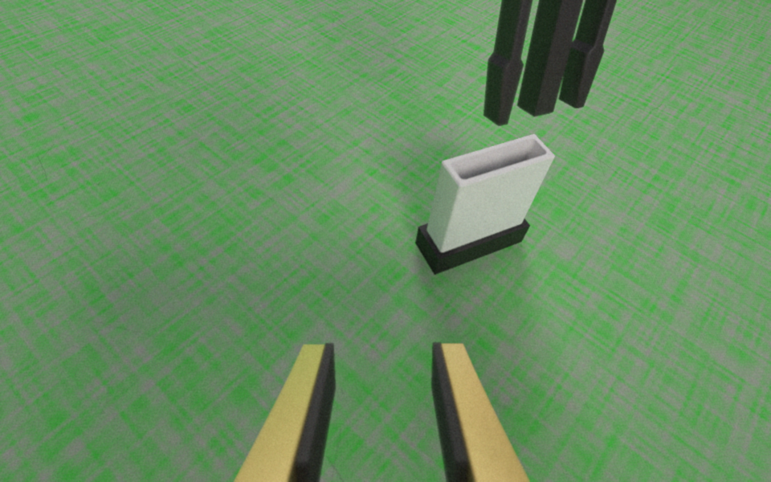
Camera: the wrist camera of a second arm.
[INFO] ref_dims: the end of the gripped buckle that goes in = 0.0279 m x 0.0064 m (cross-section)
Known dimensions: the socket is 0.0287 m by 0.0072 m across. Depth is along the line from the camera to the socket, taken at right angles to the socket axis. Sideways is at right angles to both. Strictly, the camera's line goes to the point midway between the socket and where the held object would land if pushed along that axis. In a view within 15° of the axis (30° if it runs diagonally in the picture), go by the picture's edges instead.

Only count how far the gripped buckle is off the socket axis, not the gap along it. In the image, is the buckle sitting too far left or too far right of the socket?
Right
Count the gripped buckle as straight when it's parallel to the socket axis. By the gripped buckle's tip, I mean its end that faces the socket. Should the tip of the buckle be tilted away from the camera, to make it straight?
Yes
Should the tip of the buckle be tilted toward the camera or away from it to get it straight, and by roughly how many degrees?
Away from the camera, 11°
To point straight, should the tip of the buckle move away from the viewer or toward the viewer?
away
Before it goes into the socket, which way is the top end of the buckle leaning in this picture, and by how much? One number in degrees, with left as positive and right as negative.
8°
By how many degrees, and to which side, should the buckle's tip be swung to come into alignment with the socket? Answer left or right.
8 degrees, left
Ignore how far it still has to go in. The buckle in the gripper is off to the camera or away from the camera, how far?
To the camera, 3.7 mm.
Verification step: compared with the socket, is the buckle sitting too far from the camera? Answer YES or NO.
NO
